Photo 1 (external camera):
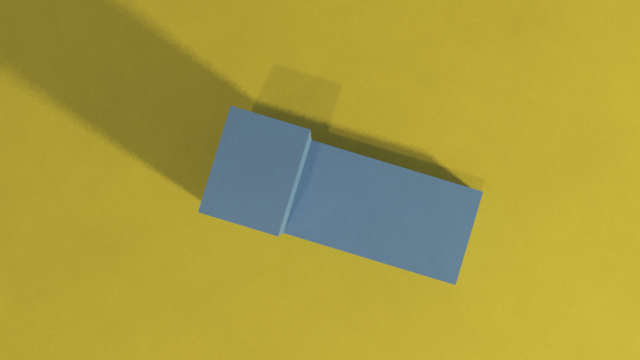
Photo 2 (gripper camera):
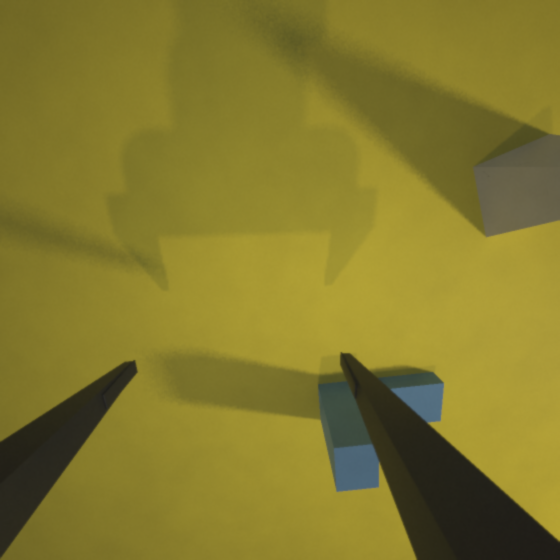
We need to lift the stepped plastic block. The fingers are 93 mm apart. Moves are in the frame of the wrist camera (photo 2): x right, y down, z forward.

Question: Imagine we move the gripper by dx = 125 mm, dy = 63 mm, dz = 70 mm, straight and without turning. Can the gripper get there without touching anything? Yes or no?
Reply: No
